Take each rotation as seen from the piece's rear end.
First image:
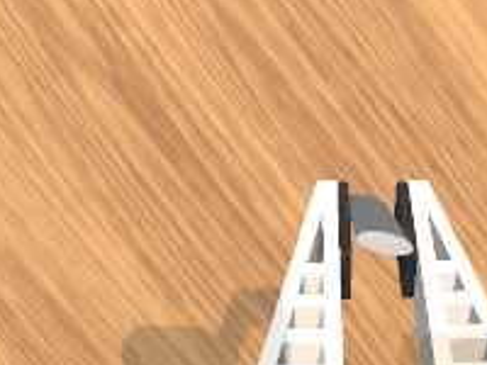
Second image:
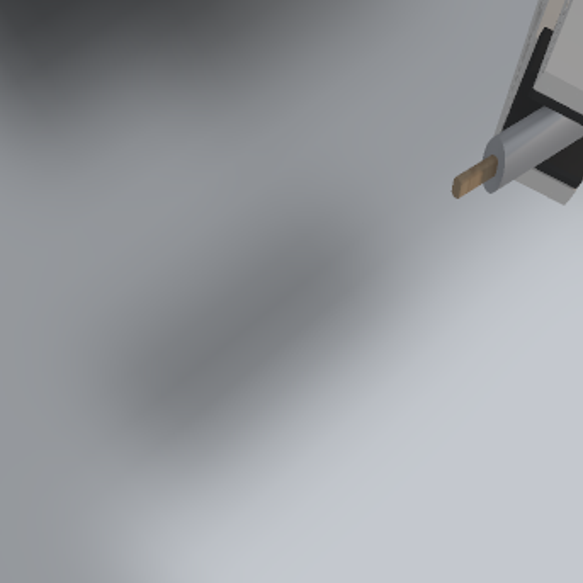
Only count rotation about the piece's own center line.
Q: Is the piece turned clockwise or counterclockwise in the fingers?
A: clockwise

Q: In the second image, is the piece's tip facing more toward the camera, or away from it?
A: toward
